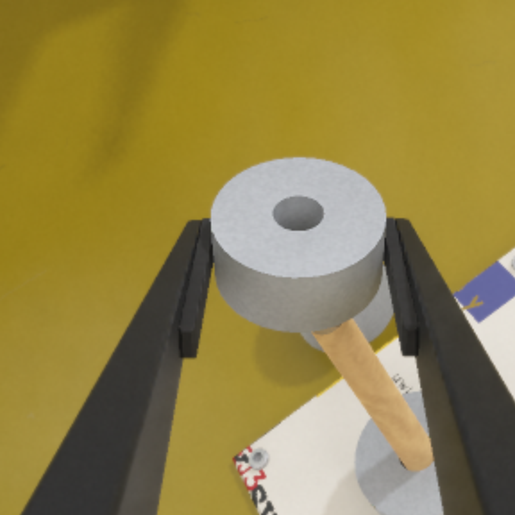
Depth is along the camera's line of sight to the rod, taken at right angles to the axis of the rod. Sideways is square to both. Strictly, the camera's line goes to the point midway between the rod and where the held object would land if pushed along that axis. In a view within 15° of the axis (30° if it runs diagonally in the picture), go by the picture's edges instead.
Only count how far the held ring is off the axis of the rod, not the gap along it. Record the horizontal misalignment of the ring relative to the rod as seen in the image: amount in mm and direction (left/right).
0.6 mm right

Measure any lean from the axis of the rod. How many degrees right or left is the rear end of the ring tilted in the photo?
23° right.

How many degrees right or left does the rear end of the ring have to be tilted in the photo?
23° left.

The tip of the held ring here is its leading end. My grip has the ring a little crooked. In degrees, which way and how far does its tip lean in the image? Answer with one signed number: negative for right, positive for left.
23°
